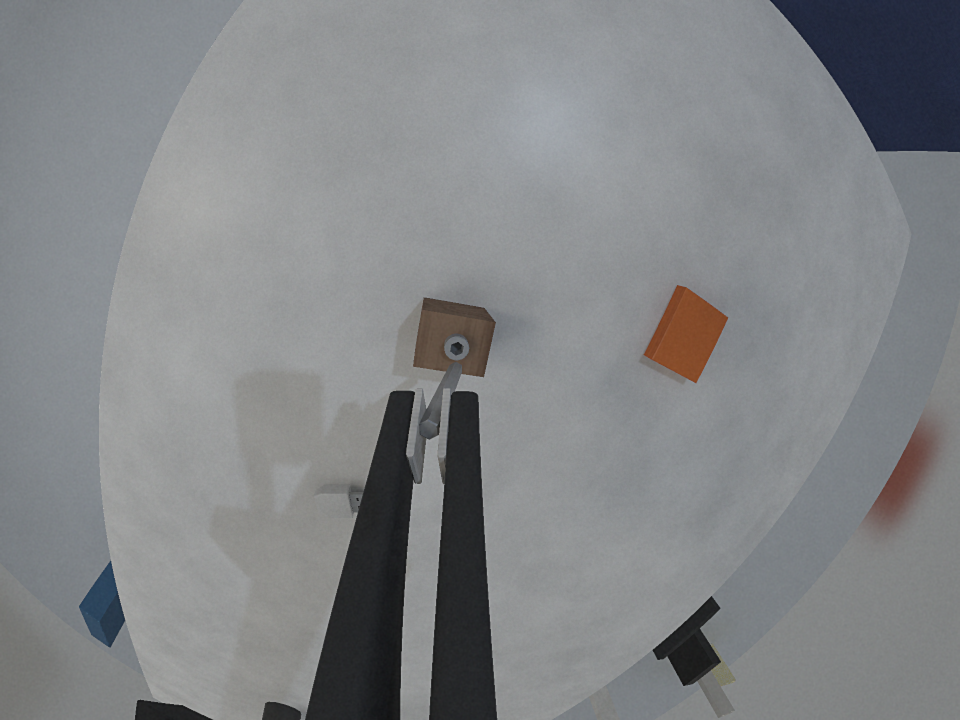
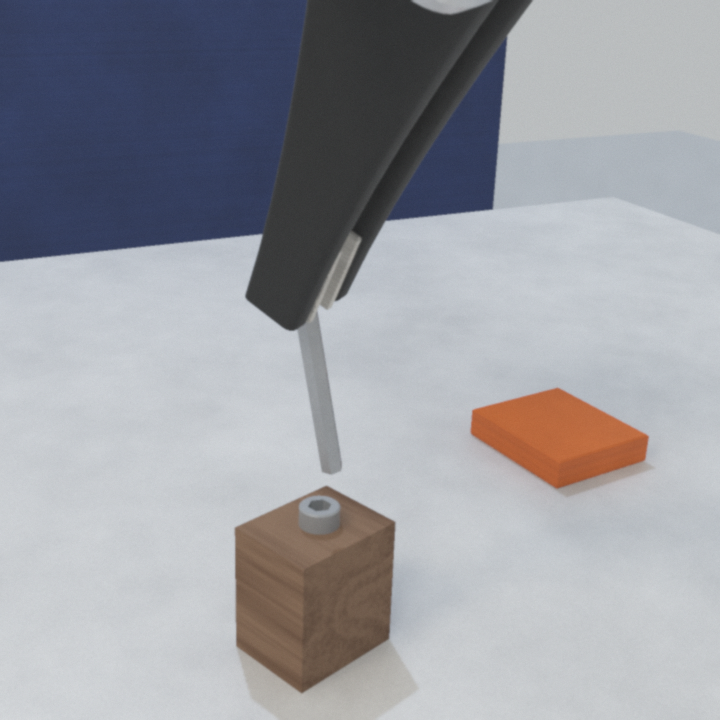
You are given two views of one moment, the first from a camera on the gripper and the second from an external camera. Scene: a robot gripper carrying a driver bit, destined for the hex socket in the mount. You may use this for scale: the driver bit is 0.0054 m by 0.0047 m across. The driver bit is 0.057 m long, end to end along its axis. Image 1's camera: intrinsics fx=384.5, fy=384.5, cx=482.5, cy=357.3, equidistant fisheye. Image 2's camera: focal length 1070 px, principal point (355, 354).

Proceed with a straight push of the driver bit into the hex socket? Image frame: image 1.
No. Swing the driver bit's tail end 9.4 deg right and 6.1 deg to the far side, pivoting on its leading end. Twist it 11.5 deg clockwise, as seen from its tail end. Shift the driver bit 2 mm right and 4 mm to the near side. Then push it straight in.
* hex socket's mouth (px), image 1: (456, 348)
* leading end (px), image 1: (455, 368)
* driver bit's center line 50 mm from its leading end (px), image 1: (433, 418)
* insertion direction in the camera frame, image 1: [-0.13, -0.30, 0.95]
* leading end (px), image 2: (332, 469)
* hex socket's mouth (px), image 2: (319, 505)
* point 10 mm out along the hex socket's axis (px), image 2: (320, 468)
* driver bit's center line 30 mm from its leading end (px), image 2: (313, 358)
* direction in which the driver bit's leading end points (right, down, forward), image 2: [0.13, 0.87, 0.48]
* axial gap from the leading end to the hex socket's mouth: 12 mm
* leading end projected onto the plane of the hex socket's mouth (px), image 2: (330, 512)
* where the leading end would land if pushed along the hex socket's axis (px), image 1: (454, 358)
